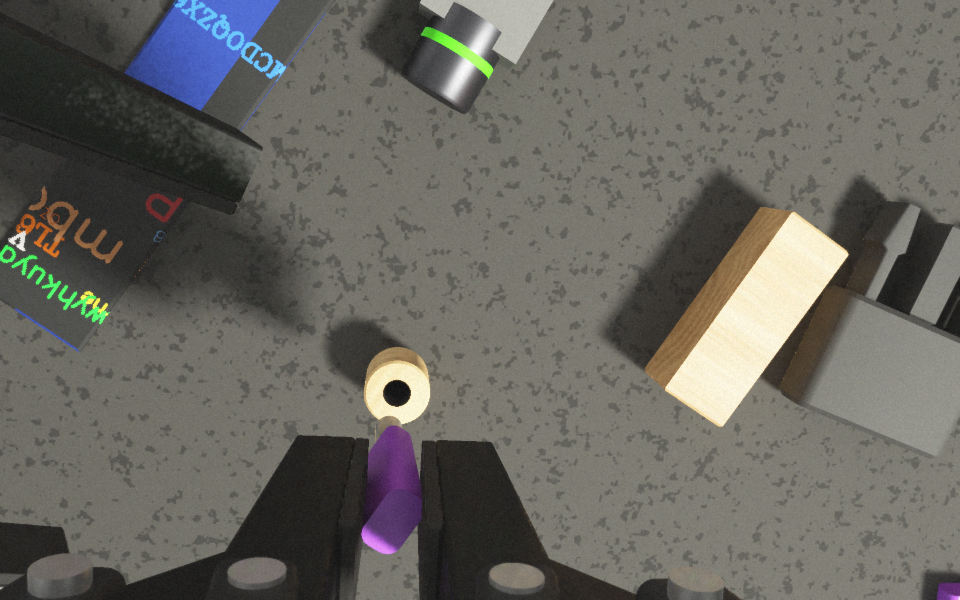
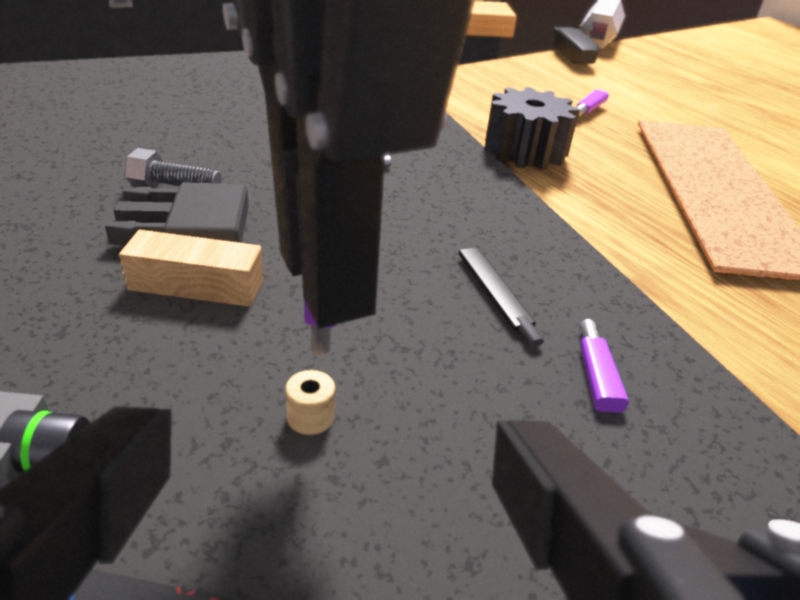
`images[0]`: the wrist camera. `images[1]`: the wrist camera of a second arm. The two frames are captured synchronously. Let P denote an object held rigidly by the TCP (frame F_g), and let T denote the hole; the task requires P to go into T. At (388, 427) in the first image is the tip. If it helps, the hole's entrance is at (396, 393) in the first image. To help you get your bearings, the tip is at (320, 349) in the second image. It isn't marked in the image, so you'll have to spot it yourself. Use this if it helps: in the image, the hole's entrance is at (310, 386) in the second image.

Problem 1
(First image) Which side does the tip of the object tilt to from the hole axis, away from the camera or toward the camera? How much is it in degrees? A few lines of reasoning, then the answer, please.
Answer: Tip at (388, 427)
30 mm back along its center line: (393, 515)
If it were straight, that would be at (384, 508)
The difference has a component of 7.8 px away from the camera
At about 7.74 px/mm, that's 7.8 / 7.74 = 1.0 mm
Its rear end leans asin(1.0 / 30) = 2° that way, so its tip points toward the camera
=> 2° toward

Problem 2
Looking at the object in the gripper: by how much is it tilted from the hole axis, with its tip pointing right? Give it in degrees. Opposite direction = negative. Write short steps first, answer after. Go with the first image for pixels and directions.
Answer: Tip at (388, 427)
30 mm back along its center line: (393, 515)
If it were straight, that would be at (384, 508)
The difference has a component of 8.8 px right
At about 8.25 px/mm, that's 8.8 / 8.25 = 1.1 mm
Its rear end leans asin(1.1 / 30) = 2° that way, so its tip points left
=> -2
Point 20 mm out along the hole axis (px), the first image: (396, 431)
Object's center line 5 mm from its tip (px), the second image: (320, 331)
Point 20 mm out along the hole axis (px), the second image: (309, 321)
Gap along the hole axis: 12.1 mm
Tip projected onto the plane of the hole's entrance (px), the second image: (320, 387)
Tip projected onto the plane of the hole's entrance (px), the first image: (390, 404)

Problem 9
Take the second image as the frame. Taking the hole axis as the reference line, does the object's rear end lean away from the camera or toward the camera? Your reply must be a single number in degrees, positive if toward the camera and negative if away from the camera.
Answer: -3
